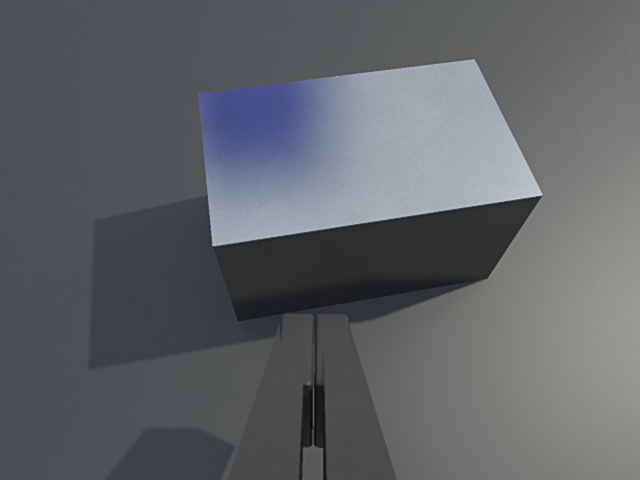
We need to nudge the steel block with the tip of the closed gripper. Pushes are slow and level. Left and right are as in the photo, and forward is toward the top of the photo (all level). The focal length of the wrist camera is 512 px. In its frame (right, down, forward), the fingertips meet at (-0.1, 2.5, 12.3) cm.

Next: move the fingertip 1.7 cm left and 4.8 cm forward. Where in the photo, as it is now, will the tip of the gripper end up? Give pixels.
(255, 181)

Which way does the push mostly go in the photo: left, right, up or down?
up

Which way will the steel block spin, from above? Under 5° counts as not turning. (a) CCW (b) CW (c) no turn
b

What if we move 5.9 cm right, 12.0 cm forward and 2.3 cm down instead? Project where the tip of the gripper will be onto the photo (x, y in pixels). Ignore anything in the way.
(463, 72)

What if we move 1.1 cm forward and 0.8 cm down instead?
(314, 312)

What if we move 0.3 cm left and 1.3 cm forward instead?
(302, 292)
